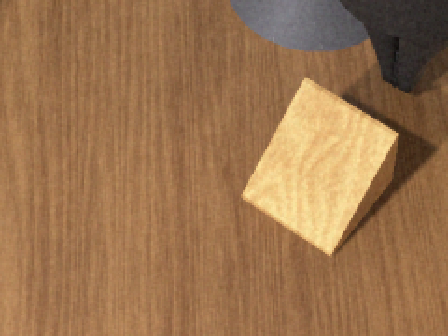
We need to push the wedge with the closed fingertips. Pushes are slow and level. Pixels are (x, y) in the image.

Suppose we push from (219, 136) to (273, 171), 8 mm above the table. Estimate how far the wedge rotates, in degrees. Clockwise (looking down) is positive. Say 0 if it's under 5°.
-12
